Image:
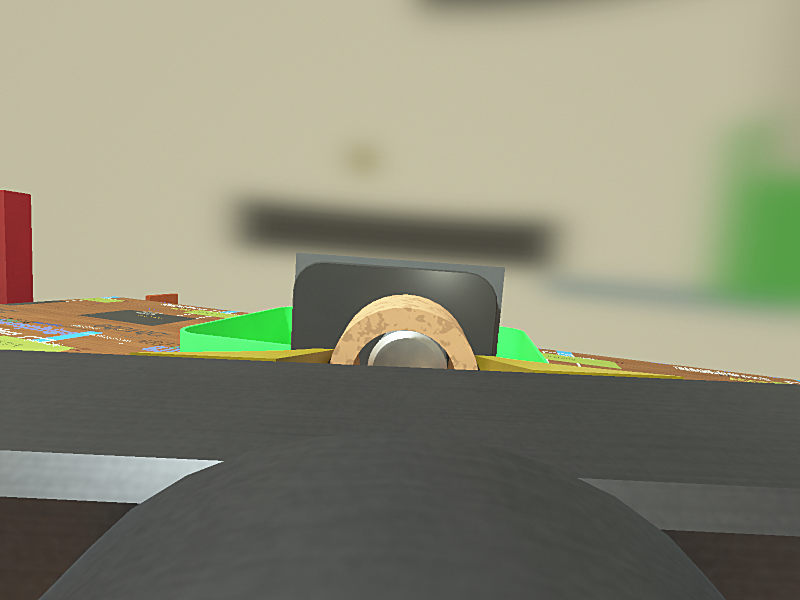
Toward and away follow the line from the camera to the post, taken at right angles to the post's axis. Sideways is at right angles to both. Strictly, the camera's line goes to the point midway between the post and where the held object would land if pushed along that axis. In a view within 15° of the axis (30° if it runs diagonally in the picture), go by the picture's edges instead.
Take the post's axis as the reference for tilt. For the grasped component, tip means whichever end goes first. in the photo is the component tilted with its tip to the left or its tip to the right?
left
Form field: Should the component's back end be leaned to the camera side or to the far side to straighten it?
The back end should be leaned 4° to the camera side.
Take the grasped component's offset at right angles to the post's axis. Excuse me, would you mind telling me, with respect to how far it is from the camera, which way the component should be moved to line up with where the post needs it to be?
Farther from the camera
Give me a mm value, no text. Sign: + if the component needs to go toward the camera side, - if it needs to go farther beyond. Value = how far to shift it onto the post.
-6
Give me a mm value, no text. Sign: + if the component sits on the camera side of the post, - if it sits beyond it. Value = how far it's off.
6
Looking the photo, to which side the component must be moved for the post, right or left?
Right
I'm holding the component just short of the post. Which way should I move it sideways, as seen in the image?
Right.
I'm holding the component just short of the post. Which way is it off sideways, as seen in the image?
Left.
